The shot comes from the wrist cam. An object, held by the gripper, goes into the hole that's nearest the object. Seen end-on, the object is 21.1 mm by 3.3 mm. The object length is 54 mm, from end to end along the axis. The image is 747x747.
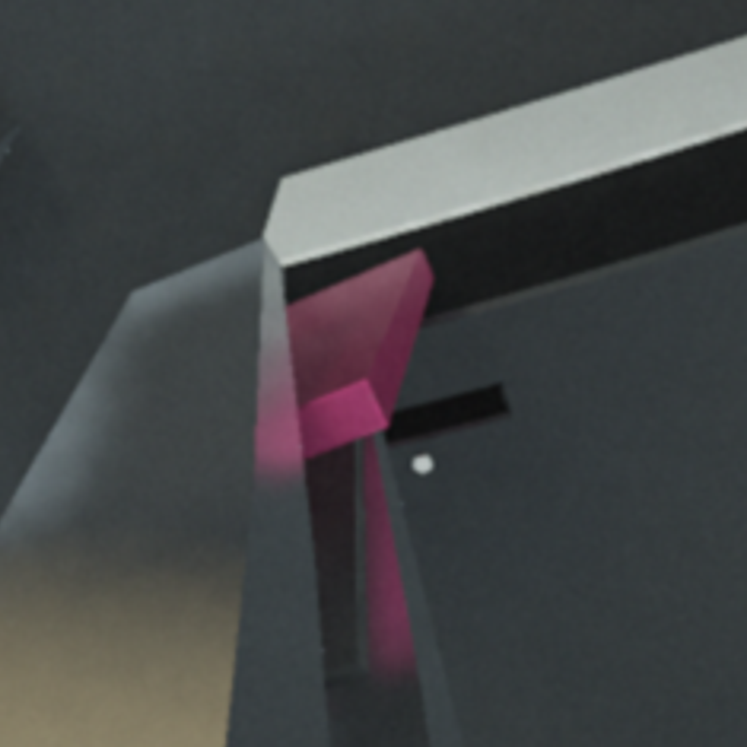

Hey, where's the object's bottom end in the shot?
x=336, y=302

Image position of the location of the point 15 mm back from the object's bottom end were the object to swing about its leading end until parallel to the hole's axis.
x=325, y=368

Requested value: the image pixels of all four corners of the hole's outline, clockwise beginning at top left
x=313, y=434, x=498, y=386, x=507, y=414, x=323, y=461

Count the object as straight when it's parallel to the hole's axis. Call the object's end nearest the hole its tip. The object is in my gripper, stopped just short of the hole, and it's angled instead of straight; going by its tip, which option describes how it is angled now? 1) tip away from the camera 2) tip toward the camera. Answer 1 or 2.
1

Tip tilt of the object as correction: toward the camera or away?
As correction, the tip should be tilted 13° toward the camera.

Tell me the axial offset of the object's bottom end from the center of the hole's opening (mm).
1.9

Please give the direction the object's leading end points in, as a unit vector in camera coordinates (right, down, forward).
[0.20, -0.04, 0.98]

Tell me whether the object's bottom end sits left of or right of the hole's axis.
left

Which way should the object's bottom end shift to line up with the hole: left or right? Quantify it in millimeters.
9.1 mm right

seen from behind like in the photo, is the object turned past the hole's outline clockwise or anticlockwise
anticlockwise

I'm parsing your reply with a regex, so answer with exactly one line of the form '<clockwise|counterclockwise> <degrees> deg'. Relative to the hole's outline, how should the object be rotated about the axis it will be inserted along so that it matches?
clockwise 8 deg

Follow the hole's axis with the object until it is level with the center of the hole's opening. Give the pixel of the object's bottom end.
x=337, y=294

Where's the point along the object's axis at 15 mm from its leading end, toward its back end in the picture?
x=315, y=332

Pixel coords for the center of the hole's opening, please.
x=409, y=425

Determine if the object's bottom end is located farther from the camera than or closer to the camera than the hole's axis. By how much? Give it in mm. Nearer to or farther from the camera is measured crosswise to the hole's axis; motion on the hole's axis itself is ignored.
15.5 mm closer

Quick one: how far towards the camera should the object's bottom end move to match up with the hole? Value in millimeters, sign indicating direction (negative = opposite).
-15.5
